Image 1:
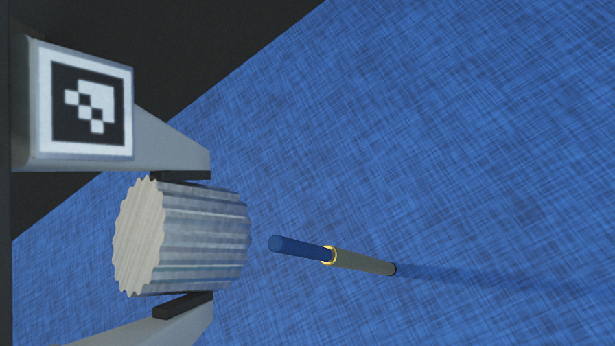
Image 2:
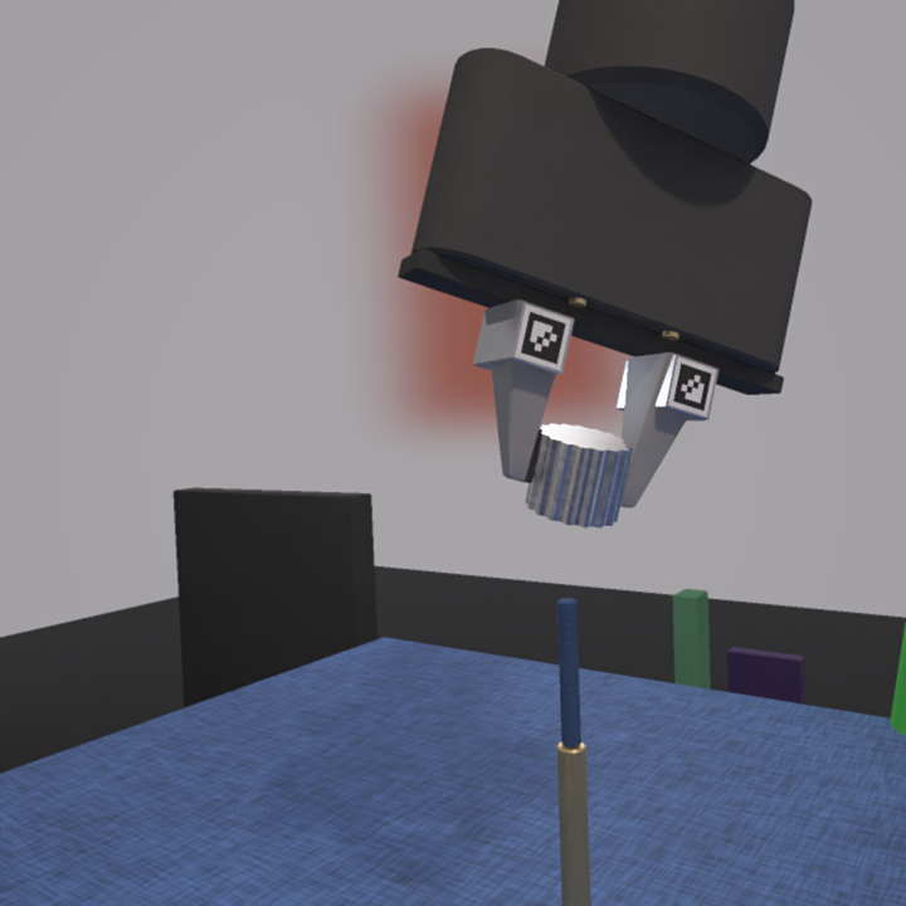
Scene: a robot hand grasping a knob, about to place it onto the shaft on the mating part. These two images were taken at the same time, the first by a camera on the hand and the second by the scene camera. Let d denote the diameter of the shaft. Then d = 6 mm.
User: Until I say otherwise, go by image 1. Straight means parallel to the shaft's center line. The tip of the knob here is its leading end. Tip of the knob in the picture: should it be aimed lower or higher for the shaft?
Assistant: lower
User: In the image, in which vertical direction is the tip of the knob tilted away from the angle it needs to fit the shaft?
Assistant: Up
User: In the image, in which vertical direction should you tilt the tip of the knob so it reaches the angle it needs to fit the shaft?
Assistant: Down
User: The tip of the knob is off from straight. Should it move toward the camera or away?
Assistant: away
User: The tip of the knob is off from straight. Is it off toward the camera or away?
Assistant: toward
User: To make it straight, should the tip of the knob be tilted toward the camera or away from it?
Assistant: The tip should be tilted 15° away from the camera.
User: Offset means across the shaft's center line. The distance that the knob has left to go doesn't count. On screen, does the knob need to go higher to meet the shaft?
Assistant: Yes
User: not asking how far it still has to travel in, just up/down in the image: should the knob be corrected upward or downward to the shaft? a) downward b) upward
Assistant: b
